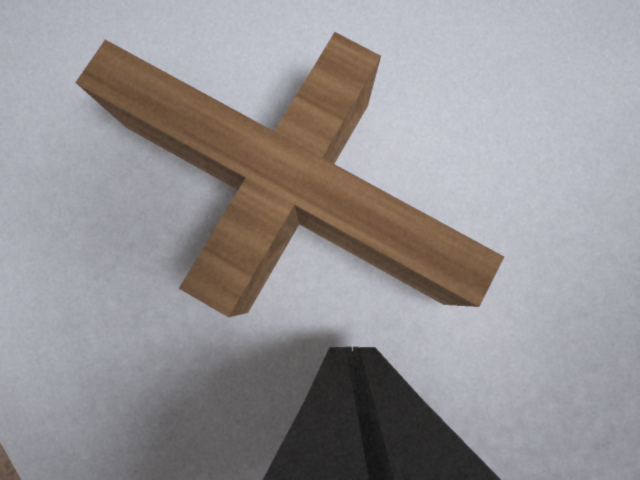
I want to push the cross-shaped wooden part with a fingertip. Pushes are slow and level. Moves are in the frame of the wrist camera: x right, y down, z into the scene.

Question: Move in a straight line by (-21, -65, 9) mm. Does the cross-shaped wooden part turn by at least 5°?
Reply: No

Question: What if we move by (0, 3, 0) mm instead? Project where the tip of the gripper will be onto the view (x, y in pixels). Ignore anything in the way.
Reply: (351, 380)
